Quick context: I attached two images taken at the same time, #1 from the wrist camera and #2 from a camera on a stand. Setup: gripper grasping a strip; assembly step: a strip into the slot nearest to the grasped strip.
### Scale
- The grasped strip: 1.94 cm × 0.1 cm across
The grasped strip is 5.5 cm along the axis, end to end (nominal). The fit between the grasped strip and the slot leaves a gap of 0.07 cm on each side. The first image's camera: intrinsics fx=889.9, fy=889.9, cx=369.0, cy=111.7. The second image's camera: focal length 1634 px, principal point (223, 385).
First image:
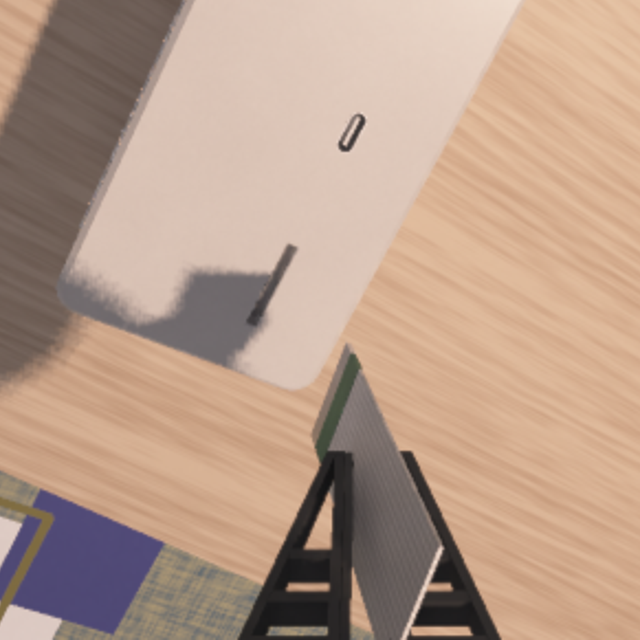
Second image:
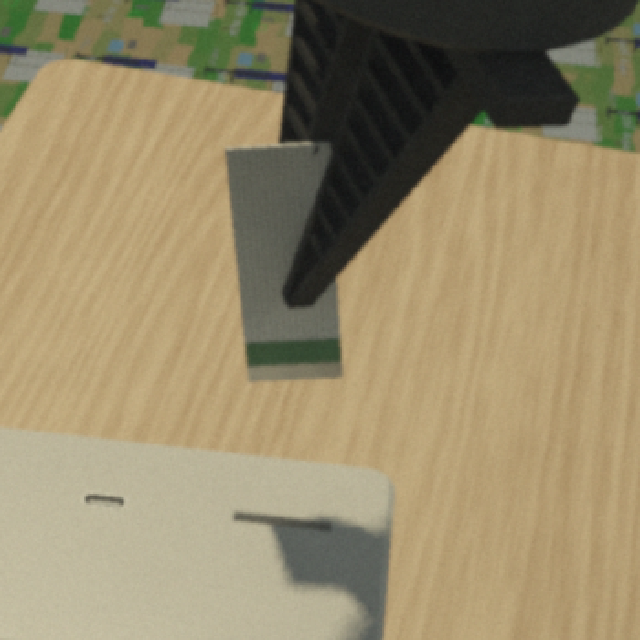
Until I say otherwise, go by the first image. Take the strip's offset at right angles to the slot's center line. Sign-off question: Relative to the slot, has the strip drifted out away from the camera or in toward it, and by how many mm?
Out away from the camera, 5.7 mm
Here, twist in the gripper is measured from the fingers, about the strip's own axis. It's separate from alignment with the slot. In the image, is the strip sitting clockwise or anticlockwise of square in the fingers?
clockwise
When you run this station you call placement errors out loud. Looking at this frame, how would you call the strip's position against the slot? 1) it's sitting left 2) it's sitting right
2
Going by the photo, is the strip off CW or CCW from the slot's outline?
It's off 6° CCW.
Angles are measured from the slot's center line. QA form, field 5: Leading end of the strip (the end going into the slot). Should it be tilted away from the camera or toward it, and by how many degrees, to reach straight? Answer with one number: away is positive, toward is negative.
-4°
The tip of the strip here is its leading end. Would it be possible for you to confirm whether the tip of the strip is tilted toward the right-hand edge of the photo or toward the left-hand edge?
It is tilted toward the left-hand edge.
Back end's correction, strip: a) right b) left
b
